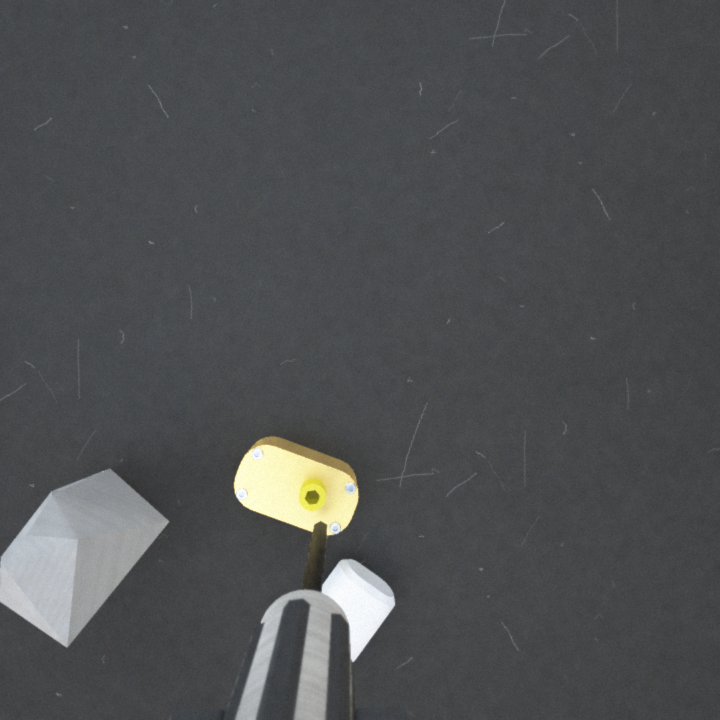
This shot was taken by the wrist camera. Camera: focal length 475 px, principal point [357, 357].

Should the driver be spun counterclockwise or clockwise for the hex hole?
Clockwise
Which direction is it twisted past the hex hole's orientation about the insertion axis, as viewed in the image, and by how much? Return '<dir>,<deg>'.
counterclockwise,20
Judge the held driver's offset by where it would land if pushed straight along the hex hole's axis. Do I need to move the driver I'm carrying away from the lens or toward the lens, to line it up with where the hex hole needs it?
I need to move it toward the lens.
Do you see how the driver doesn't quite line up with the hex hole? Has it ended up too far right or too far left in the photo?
It's ended up too far right.
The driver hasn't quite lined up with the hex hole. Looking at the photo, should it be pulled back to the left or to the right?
It should be pulled back to the left.
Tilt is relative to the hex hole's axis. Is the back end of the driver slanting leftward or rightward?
It slants leftward.
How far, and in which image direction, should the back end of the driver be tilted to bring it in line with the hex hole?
2° to the right
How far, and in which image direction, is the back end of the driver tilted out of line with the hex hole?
2° to the left
